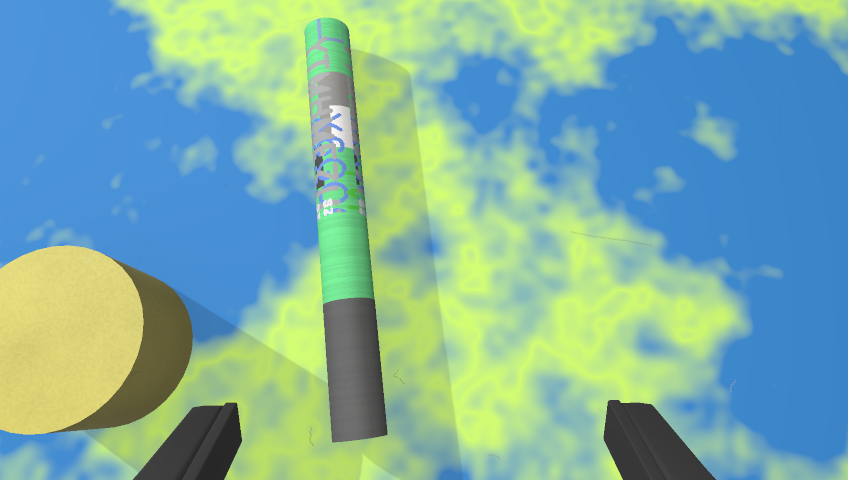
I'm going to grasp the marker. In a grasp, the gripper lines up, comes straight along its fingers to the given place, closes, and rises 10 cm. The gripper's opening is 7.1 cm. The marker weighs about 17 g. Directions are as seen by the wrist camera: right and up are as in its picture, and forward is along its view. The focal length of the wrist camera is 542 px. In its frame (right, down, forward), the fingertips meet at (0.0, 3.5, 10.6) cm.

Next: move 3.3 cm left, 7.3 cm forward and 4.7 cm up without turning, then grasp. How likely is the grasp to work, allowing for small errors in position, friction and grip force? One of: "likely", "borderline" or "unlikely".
likely

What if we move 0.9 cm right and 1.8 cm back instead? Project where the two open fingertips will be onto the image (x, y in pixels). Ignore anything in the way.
(258, 457) and (695, 454)

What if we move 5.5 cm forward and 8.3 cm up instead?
(303, 79) and (542, 78)

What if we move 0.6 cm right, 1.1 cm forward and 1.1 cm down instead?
(286, 455) and (615, 453)

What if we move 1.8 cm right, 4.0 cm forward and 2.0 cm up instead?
(356, 296) and (620, 295)

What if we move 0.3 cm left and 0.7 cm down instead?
(227, 456) and (591, 453)
